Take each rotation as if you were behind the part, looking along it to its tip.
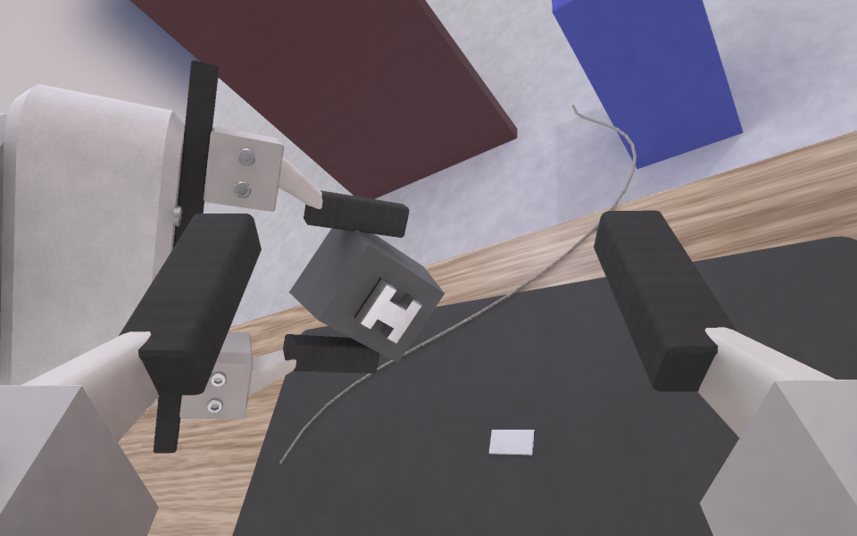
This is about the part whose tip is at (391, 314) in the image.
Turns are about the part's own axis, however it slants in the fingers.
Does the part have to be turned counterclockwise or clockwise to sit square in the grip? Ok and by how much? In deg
25 degrees clockwise
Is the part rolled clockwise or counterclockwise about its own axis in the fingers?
counterclockwise
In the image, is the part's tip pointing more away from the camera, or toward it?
toward
